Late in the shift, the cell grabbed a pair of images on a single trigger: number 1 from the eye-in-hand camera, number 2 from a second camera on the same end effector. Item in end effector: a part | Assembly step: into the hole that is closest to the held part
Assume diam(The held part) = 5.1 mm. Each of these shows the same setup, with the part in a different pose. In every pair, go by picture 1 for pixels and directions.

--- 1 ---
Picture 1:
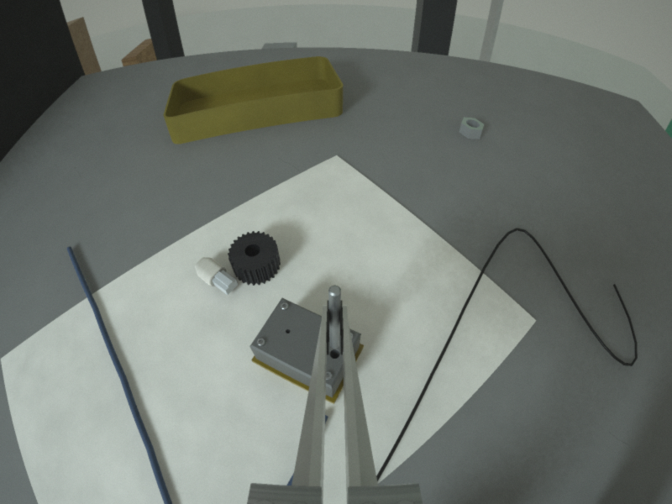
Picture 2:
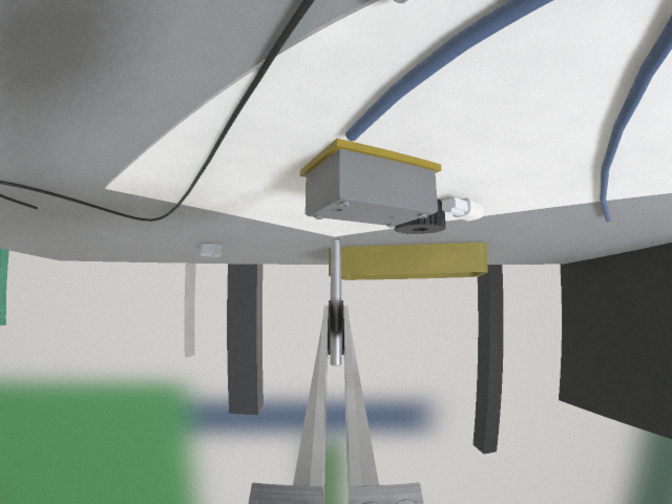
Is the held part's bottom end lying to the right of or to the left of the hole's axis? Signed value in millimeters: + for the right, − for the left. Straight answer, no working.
0

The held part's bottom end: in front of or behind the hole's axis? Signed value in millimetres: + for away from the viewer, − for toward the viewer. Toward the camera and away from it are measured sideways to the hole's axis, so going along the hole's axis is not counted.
0

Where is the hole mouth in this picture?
x=334, y=353

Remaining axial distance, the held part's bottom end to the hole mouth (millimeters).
14 mm

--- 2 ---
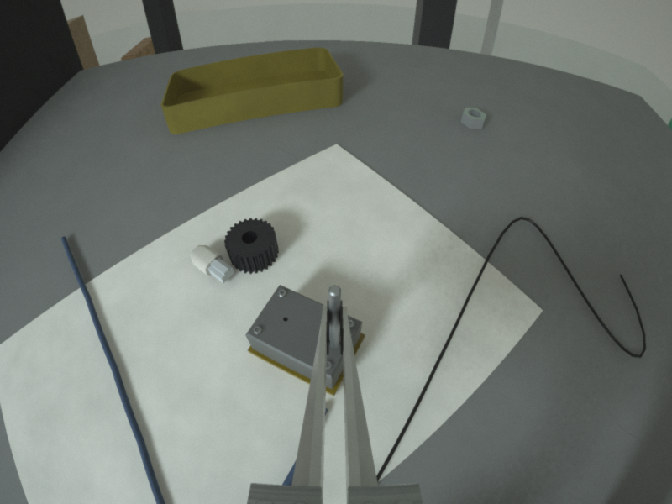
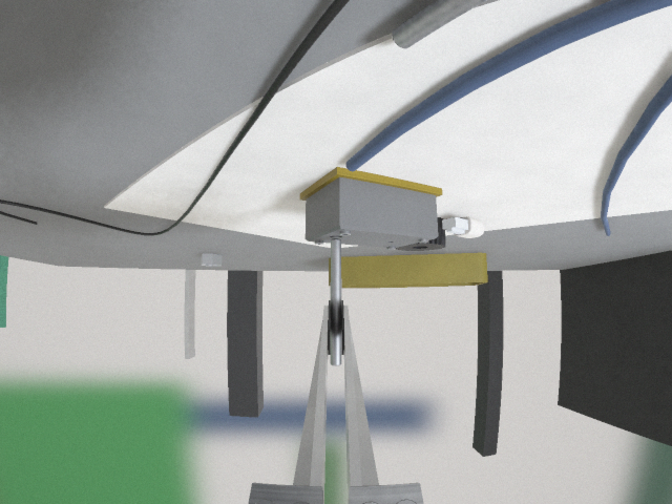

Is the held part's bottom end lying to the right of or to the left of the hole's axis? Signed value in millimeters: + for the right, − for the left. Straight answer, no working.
0

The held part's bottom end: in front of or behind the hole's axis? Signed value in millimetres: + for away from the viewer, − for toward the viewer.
-2

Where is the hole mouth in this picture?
x=334, y=342

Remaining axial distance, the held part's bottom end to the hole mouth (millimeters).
1 mm
